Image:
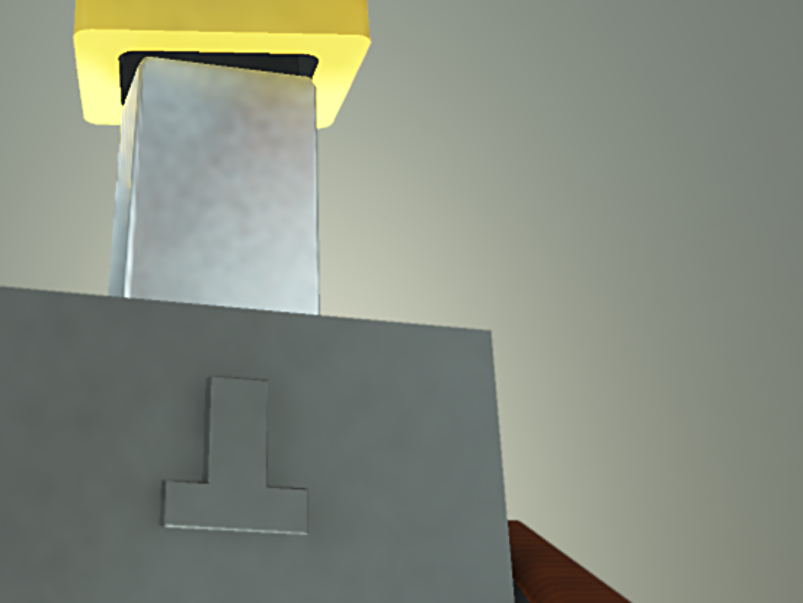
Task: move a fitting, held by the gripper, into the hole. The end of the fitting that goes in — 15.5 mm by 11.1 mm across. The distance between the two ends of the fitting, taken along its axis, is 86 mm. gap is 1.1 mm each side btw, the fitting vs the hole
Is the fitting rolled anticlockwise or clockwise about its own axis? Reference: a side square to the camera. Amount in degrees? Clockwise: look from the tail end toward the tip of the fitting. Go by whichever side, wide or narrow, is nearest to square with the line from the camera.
Clockwise, 12°
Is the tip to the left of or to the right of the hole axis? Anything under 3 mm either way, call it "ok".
ok
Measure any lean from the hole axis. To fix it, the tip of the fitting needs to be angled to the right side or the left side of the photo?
It needs to be angled to the left side.
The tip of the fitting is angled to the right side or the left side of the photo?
It is angled to the right side.
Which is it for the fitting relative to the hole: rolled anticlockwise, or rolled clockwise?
Clockwise
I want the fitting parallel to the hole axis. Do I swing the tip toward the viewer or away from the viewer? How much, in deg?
0°
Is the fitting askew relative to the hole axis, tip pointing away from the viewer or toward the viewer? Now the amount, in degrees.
0°
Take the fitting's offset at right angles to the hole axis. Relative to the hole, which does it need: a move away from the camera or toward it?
away
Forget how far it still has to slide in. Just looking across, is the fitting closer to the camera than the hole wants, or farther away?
closer
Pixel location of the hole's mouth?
[214, 83]
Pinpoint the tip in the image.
[215, 91]
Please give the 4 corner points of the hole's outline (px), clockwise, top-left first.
[117, 49], [322, 53], [299, 113], [120, 109]
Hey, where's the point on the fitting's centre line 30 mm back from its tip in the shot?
[203, 447]
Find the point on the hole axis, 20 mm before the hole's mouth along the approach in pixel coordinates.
[217, 300]
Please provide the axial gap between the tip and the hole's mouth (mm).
1.7 mm
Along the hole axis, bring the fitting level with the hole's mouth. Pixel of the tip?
[215, 74]
